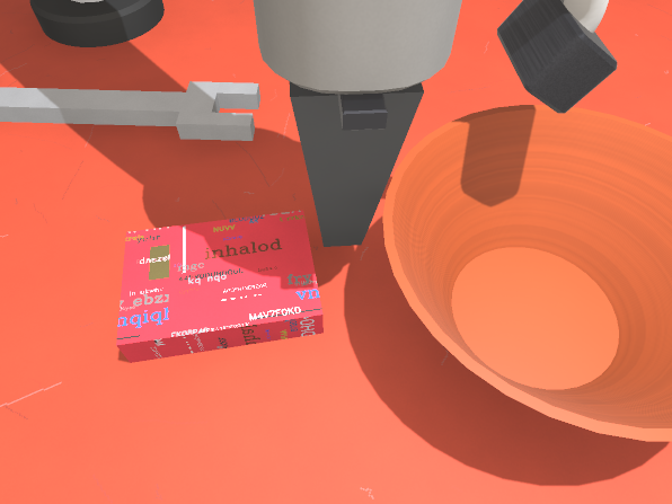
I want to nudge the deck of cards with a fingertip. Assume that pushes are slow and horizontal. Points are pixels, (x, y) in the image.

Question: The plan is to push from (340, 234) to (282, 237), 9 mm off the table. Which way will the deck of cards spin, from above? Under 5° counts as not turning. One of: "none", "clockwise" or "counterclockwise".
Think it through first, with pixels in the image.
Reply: In the image, it goes mostly left.
The center of mass is at (222, 281).
The push's line passes above the center of mass.
Pushing left, above the center of mass, turns it counterclockwise.
Answer: counterclockwise
